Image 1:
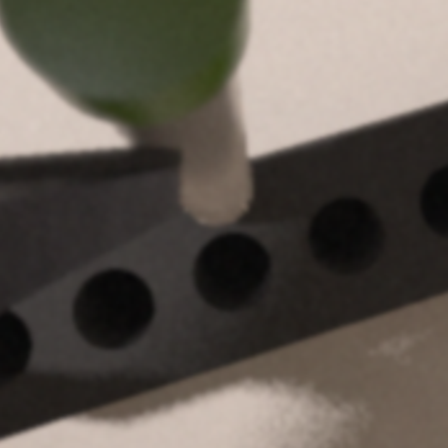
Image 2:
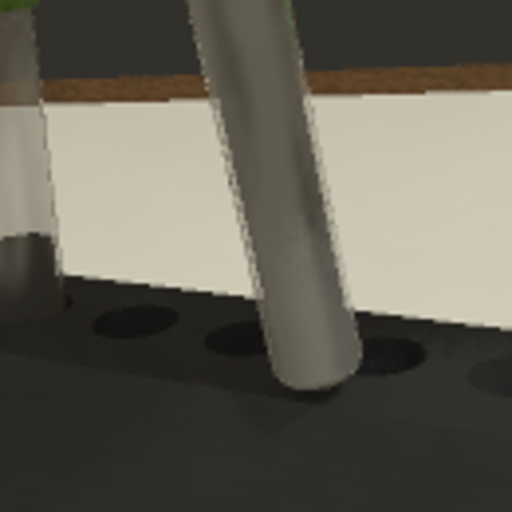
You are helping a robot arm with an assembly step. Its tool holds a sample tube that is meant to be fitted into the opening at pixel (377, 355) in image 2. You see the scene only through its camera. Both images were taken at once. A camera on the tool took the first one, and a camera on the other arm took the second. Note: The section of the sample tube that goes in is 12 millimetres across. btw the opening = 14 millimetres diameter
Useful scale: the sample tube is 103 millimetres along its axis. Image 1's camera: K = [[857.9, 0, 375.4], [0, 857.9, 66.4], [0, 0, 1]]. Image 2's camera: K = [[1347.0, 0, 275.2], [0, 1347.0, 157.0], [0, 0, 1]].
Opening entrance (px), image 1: (232, 271)
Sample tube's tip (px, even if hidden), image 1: (217, 191)
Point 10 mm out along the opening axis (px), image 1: (231, 281)
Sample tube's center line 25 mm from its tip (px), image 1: (208, 170)
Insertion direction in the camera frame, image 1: [-0.13, 0.08, 0.99]
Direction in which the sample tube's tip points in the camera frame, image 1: [-0.12, 0.26, 0.96]
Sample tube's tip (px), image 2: (318, 367)
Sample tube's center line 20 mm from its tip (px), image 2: (289, 231)
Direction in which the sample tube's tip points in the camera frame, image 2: [0.20, 0.91, 0.36]
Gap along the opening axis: 4 mm
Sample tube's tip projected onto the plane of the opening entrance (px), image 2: (320, 394)
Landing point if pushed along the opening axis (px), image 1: (218, 189)
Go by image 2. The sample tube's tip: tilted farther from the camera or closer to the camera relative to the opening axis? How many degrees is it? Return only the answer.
8 degrees farther
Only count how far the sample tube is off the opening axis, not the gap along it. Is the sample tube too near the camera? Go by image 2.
Yes
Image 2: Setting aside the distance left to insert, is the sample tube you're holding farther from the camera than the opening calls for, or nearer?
Nearer
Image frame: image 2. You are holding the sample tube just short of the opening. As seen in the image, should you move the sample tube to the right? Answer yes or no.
Yes
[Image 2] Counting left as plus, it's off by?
8 mm
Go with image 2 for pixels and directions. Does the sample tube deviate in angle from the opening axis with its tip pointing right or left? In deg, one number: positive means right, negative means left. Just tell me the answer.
+7
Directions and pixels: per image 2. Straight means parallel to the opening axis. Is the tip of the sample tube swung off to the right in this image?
Yes.
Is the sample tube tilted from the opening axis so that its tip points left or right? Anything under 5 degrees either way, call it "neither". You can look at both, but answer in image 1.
neither
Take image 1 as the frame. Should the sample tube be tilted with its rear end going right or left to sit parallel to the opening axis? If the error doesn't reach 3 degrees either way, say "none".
none
